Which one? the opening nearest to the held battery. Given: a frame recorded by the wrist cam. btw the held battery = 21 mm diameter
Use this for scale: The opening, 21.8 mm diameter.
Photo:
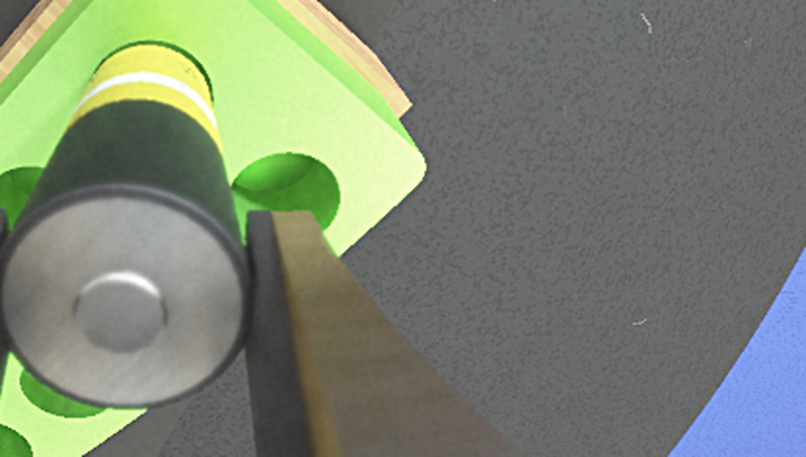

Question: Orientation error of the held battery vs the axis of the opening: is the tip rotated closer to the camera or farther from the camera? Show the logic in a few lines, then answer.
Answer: If it were straight, the held battery would be seen about 24° from end-on
It's seen about 13° from end-on
Its tail end leans 24 - 13 = 11° closer to the camera, so its tip points farther from the camera
=> farther

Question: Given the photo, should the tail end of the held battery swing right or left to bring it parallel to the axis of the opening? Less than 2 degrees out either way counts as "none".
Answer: none

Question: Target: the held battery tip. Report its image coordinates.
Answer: (148, 106)

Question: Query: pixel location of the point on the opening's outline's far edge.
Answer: (147, 155)

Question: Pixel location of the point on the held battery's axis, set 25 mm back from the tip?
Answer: (142, 148)

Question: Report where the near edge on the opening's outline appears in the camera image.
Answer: (153, 40)

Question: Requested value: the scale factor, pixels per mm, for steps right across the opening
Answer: 5.8

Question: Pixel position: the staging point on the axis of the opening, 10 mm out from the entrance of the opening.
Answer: (149, 124)

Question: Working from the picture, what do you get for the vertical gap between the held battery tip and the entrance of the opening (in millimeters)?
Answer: 2.9

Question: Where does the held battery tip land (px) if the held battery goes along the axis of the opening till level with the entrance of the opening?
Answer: (148, 99)

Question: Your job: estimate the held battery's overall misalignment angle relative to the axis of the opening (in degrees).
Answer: 11
